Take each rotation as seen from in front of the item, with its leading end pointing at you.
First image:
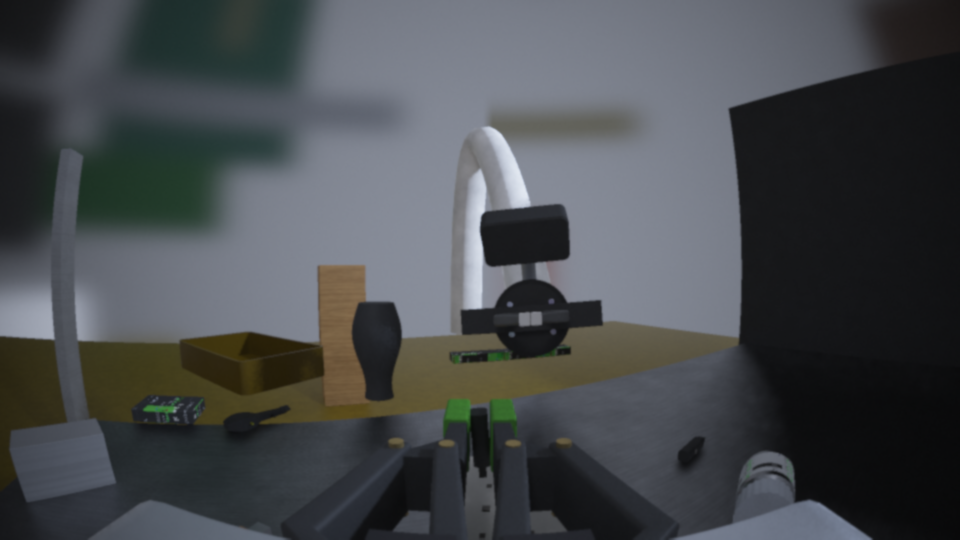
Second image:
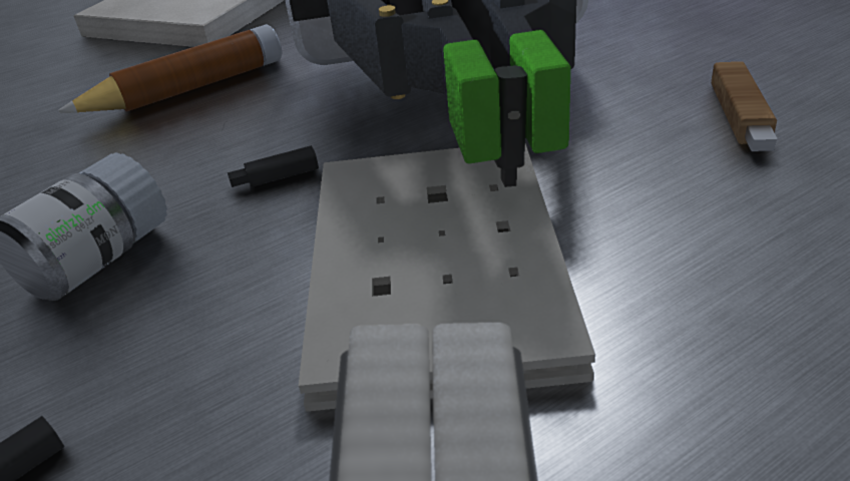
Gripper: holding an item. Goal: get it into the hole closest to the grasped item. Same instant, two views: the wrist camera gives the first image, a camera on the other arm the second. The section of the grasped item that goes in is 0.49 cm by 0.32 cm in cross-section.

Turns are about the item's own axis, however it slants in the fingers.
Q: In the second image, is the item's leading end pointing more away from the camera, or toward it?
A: Away
